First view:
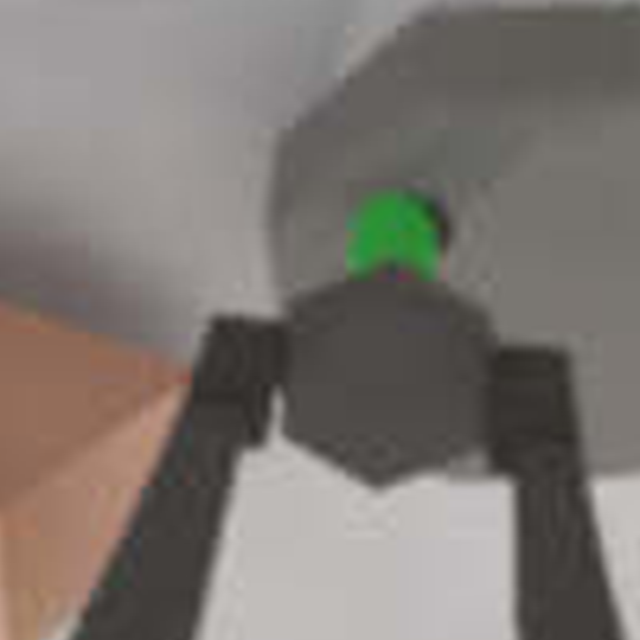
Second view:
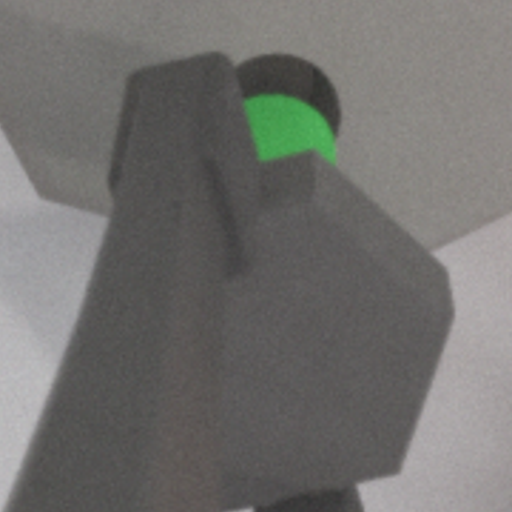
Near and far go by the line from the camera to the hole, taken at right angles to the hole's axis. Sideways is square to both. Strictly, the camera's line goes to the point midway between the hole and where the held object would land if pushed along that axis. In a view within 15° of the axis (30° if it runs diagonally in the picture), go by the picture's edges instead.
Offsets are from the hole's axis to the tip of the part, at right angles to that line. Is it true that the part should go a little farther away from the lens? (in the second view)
No
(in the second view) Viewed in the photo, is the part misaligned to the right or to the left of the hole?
Left
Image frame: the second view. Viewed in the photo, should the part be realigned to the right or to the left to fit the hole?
Right
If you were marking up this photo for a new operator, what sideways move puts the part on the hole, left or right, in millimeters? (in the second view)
Right, 1.5 mm
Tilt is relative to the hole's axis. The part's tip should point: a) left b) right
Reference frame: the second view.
a
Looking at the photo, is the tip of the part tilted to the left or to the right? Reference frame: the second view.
To the right.
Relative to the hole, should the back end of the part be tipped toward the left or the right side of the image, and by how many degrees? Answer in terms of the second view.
Toward the right side, 13 degrees
